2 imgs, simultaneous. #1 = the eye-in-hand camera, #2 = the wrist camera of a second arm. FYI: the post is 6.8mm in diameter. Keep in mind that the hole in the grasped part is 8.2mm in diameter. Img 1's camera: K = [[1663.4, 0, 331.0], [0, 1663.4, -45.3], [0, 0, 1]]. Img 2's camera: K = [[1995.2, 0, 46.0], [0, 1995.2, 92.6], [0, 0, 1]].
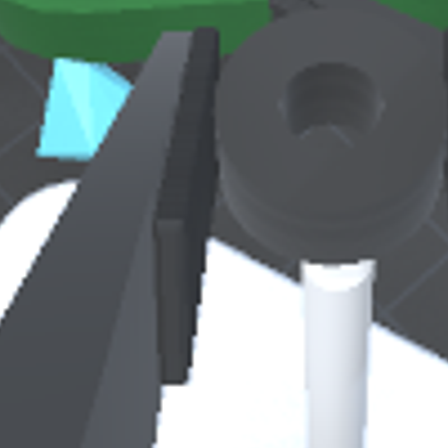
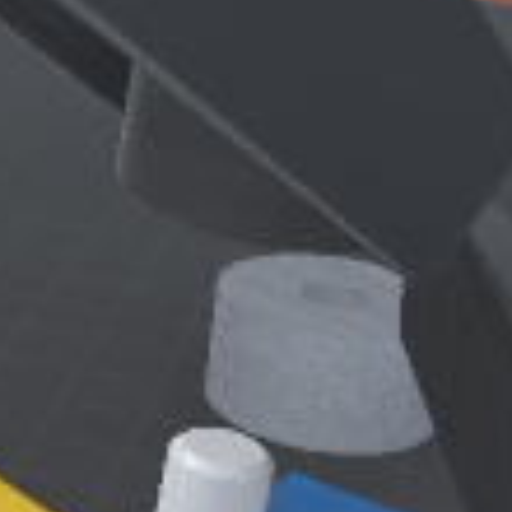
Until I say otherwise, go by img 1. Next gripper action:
Shift the grasped part 0.6 mm right. Then push it straight on.
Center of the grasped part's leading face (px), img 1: [331, 165]
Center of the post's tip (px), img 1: [337, 253]
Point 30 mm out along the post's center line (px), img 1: [338, 81]
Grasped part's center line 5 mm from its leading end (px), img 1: [331, 136]
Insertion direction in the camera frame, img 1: [0.00, 0.59, 0.80]
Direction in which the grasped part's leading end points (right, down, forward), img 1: [0.00, 0.59, 0.80]
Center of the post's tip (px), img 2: [223, 446]
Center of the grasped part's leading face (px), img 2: [265, 200]
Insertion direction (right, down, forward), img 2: [-0.16, 0.95, 0.26]
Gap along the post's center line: 16.5 mm
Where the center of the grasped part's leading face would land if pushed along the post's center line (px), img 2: [218, 442]
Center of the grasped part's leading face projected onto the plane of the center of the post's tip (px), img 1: [331, 253]
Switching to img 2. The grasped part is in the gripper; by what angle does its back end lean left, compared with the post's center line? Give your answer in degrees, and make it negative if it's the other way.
0
